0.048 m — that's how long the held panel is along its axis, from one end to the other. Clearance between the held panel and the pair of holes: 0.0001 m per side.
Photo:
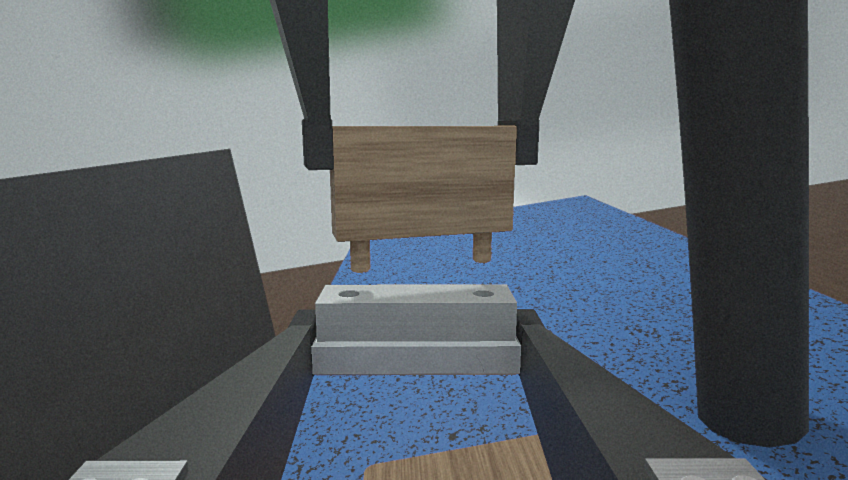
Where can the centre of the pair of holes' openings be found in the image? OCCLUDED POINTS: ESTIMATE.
[416, 293]
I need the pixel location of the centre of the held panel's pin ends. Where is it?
[423, 265]
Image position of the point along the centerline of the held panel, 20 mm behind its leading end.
[423, 208]
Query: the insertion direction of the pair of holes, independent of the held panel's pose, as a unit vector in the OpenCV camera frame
[0.00, 0.98, 0.21]
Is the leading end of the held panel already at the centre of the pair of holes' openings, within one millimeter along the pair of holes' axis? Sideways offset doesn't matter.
no
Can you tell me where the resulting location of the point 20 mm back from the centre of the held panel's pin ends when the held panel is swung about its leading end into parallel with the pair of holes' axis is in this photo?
[423, 208]
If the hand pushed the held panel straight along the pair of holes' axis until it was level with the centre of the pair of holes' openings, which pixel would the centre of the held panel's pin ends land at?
[423, 282]
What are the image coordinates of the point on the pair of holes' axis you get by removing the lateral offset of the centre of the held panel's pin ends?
[416, 275]
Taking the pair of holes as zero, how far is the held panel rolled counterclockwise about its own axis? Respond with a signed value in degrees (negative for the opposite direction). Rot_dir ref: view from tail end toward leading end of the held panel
16
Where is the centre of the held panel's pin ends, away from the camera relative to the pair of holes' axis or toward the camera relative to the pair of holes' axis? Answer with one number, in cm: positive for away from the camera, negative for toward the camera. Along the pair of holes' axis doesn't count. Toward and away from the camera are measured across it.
1.22
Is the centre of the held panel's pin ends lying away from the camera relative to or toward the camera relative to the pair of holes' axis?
away
